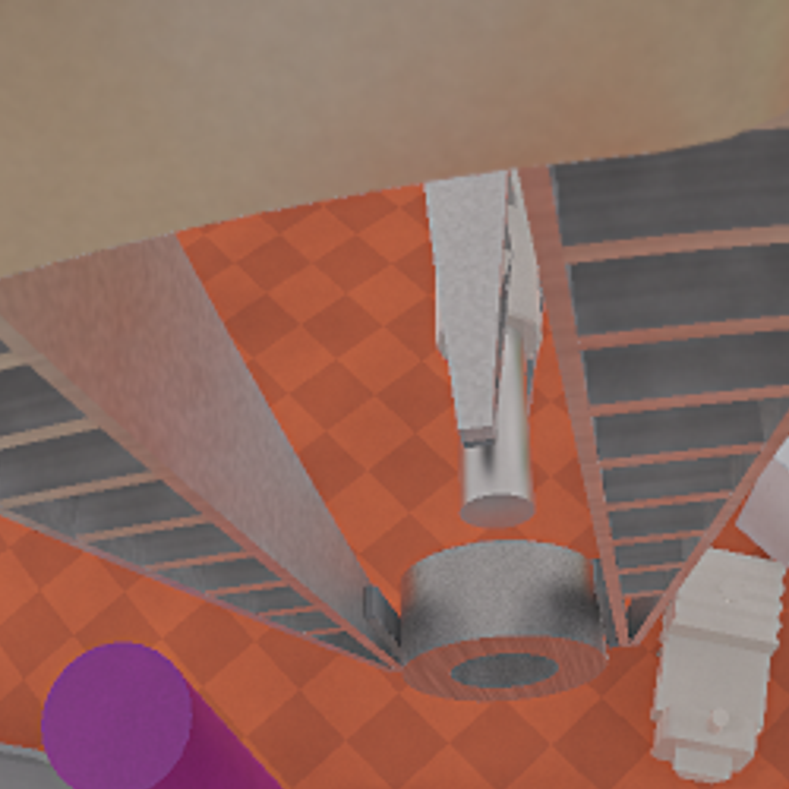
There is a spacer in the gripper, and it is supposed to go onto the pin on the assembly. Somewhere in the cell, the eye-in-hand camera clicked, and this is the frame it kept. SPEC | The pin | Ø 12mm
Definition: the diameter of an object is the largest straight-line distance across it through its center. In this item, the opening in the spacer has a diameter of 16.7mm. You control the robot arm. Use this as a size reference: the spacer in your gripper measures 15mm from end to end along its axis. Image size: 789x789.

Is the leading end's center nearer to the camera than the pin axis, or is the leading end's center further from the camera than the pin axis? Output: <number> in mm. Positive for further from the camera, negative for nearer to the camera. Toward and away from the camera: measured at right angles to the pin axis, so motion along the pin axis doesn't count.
5
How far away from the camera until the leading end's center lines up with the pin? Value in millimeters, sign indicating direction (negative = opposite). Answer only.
-5
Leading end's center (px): (499, 582)
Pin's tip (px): (497, 512)
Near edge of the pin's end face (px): (496, 494)
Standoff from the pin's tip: 10 mm
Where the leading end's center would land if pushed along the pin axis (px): (496, 527)
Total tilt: 0°
